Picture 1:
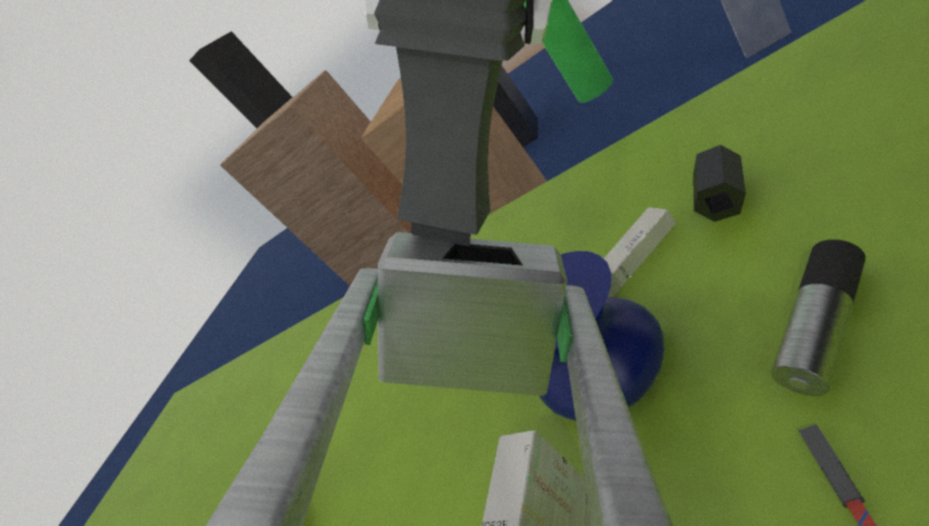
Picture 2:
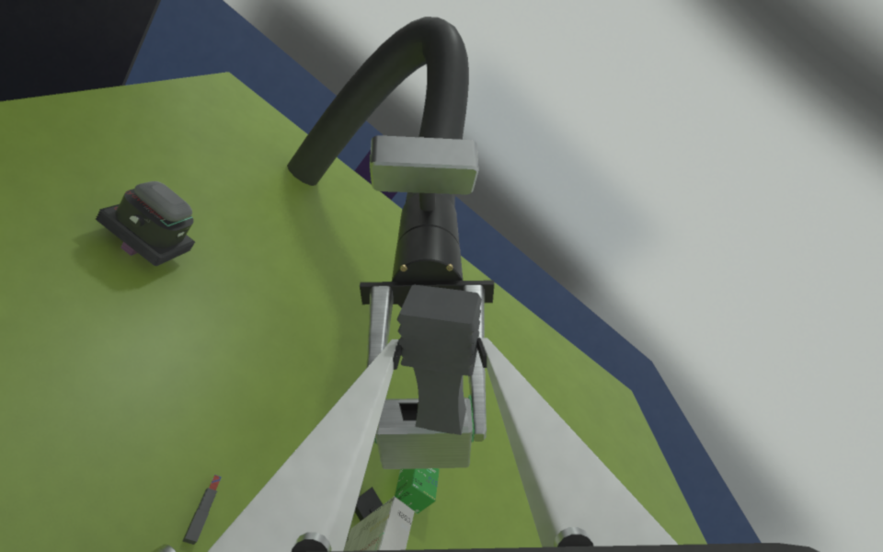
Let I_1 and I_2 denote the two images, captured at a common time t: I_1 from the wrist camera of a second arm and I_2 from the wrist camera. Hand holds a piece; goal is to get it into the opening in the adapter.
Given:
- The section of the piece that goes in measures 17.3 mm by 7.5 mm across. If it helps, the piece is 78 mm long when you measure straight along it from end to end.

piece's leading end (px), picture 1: (444, 234)
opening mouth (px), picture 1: (483, 253)
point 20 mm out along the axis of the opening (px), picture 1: (489, 182)
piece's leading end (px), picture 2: (441, 425)
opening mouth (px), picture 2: (418, 411)
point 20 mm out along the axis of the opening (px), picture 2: (417, 388)
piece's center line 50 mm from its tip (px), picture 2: (440, 353)
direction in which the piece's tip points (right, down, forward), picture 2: [0.00, 0.82, 0.57]
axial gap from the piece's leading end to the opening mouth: 0.6 mm
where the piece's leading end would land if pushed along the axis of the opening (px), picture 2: (441, 426)
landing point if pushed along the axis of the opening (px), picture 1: (443, 236)

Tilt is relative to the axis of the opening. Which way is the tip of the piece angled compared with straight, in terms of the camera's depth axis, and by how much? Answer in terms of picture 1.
Away from the camera, 6°

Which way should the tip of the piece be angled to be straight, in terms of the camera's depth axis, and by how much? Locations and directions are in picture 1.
Toward the camera, 6°

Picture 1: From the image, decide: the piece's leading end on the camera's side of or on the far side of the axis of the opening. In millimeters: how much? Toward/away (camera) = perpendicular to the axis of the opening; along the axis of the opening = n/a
far side, 8.9 mm

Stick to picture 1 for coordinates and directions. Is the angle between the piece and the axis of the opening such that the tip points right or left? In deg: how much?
0°

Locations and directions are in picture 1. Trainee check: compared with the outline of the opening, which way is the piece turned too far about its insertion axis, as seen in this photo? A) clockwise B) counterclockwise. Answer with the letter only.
A

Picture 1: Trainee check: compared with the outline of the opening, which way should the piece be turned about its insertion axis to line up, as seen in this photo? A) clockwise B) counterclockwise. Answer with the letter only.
B

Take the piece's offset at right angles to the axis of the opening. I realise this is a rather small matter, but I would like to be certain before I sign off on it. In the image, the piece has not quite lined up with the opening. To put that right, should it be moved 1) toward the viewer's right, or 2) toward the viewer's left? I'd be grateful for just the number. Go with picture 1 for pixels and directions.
1

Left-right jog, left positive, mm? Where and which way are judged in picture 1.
-11.1 mm

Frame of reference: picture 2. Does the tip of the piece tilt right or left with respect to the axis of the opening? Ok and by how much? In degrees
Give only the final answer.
0°
